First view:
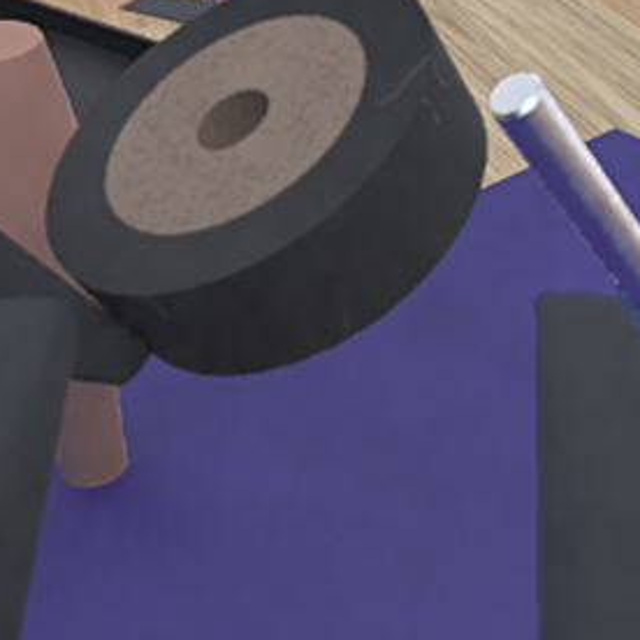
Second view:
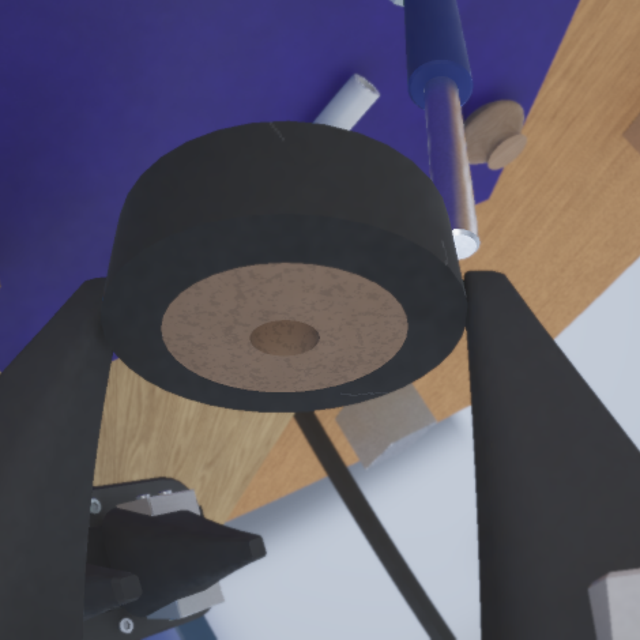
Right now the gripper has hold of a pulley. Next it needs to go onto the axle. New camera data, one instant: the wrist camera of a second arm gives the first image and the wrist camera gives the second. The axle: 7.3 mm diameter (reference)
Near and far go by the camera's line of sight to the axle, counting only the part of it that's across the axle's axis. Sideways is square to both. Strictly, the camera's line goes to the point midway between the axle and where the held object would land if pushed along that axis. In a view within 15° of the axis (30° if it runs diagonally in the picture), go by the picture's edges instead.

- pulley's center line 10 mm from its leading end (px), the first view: [256, 150]
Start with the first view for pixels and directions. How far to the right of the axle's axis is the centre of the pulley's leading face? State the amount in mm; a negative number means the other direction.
-27.4
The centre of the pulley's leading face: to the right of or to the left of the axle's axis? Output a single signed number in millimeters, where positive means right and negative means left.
-27.4
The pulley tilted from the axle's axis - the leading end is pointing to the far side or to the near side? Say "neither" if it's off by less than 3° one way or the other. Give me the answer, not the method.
neither
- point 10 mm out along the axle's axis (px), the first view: [471, 36]
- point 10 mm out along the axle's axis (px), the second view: [462, 297]
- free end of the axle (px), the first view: [512, 93]
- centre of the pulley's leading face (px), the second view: [283, 247]
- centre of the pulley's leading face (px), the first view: [303, 210]
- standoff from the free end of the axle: 8.4 mm
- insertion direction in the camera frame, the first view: [0.45, 0.50, 0.74]
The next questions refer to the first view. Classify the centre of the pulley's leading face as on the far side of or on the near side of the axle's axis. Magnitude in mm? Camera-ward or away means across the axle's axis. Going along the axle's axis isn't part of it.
near side, 2.0 mm
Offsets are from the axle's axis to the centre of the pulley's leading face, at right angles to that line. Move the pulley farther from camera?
Yes
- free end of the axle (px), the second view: [457, 247]
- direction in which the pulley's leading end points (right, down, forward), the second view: [-0.11, -0.82, 0.56]
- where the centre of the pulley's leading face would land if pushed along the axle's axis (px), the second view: [290, 204]
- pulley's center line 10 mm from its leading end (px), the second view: [284, 307]
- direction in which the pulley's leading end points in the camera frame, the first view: [0.37, 0.57, 0.73]
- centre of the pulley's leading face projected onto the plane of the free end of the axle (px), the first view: [344, 251]
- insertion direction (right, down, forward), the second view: [0.00, -0.81, 0.59]
